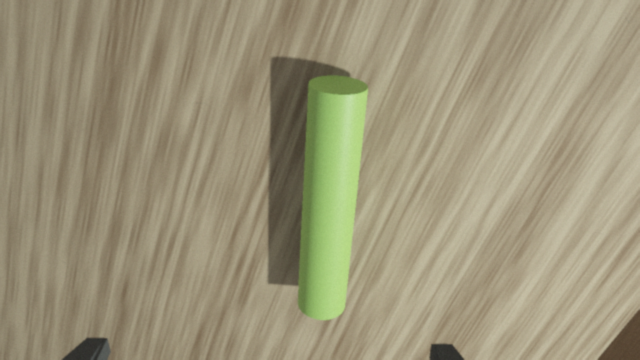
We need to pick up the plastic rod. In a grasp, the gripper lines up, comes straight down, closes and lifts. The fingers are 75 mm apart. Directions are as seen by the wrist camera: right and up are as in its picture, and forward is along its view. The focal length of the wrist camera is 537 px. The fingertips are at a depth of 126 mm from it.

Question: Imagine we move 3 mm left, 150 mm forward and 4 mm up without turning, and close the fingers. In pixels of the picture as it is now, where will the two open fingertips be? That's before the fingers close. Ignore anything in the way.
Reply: (217, 247) and (363, 249)

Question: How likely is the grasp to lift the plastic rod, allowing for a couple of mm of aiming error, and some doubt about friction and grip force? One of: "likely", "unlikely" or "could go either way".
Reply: could go either way

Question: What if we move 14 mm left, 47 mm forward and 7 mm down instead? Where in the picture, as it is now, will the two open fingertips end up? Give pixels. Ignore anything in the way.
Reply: (124, 322) and (356, 326)

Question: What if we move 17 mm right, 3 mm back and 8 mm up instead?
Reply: (176, 312) and (505, 317)

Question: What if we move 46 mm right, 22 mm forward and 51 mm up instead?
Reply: (309, 133) and (583, 137)
